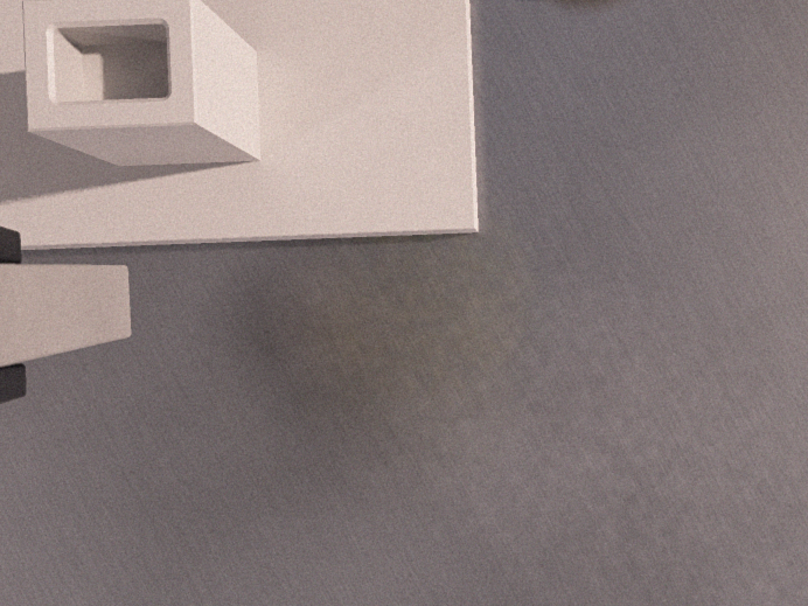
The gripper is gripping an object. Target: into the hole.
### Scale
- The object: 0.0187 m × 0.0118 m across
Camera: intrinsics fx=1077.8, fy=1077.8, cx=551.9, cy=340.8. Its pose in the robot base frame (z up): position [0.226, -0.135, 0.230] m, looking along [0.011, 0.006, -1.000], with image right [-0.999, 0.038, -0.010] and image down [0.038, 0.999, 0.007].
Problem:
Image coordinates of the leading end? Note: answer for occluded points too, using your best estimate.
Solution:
(71, 302)
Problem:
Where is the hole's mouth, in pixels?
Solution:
(108, 61)
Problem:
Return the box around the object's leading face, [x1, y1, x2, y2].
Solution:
[14, 269, 127, 335]
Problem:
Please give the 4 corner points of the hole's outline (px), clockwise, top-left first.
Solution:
(50, 26), (164, 22), (167, 96), (53, 101)
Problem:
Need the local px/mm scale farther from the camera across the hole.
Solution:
5.9
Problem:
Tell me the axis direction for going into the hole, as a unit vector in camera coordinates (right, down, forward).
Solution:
[0.01, -0.01, 1.00]
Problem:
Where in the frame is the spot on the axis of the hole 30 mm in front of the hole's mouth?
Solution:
(19, 8)
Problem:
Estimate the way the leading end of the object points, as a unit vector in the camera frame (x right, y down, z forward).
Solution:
[-0.11, -0.07, 0.99]
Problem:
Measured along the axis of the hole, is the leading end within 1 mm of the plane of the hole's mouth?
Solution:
No
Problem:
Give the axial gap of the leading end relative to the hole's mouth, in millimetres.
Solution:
8.4 mm
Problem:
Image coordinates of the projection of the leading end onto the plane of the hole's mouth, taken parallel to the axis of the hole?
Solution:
(94, 304)
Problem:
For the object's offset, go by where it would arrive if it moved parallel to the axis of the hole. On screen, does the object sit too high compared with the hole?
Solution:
No
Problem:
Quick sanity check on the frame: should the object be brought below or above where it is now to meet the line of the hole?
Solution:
Above
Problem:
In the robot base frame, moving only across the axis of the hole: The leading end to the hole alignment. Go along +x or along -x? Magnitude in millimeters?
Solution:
-x, 4.2 mm
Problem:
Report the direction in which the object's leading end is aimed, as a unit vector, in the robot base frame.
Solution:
[0.12, -0.07, -0.99]
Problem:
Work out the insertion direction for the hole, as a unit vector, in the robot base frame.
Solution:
[0.00, 0.00, -1.00]
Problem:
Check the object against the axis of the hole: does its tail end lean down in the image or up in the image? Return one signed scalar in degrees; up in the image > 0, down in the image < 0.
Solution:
-1.2
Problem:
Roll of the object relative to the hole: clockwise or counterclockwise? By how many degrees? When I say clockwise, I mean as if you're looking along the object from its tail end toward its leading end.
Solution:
Clockwise, 0.7 deg
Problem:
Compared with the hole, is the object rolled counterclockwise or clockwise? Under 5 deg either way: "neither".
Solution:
neither
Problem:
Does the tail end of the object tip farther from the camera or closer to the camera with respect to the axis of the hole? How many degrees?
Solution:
Closer, 7.6 deg
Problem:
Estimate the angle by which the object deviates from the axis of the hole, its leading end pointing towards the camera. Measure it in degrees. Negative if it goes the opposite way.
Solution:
-7.6
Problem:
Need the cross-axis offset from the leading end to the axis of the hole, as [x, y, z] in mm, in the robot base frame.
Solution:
[-4.2, -41.1, 0.0]
